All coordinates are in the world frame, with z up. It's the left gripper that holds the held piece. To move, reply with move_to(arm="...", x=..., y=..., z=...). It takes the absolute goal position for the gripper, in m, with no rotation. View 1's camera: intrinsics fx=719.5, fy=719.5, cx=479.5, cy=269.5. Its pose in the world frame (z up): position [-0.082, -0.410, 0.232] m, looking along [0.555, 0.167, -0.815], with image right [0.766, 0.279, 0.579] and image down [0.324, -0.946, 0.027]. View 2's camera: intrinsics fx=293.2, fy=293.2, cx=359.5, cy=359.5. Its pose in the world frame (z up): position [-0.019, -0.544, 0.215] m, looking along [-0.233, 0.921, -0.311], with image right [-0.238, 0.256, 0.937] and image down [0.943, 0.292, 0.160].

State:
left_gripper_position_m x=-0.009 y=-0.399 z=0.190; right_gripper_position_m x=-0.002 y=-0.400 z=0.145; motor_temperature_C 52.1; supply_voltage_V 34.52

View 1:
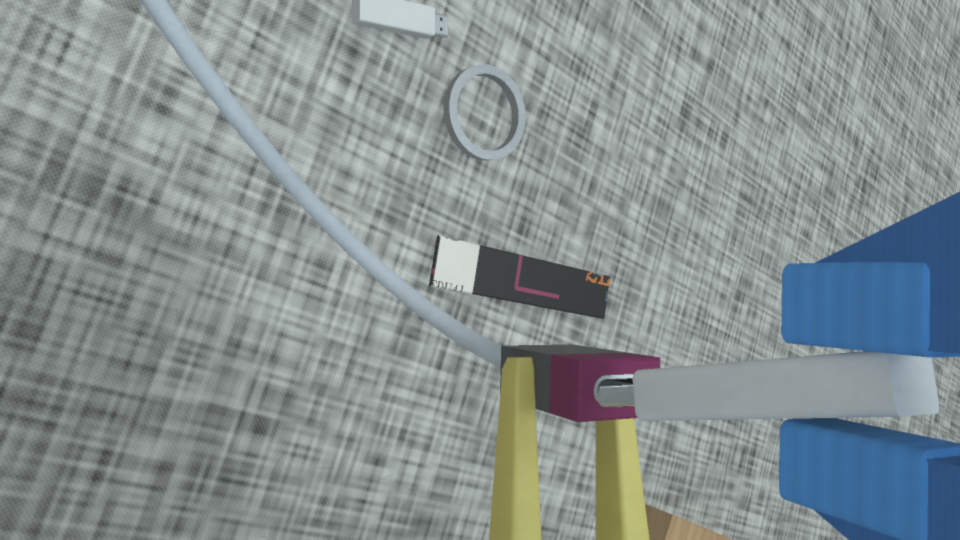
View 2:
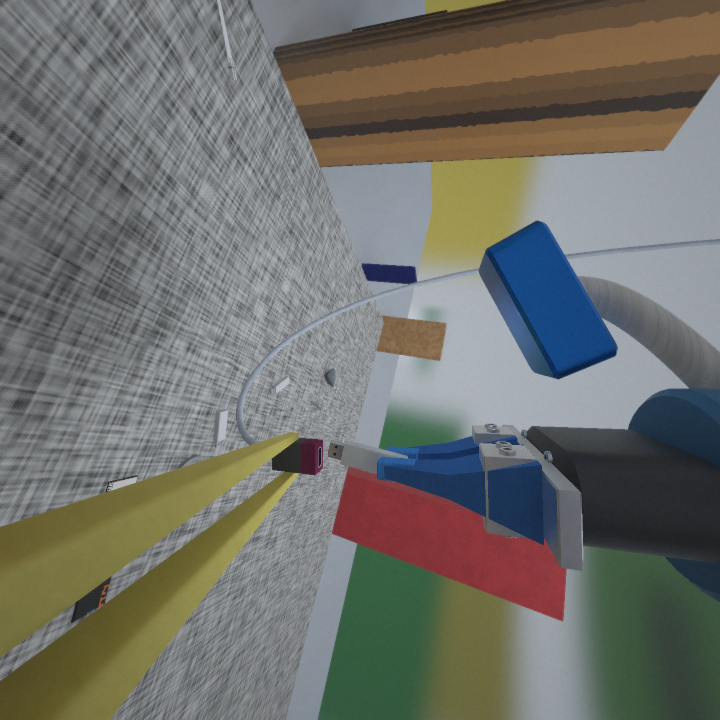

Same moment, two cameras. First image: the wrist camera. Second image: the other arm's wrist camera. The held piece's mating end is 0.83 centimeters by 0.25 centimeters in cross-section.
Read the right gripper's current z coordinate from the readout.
0.145
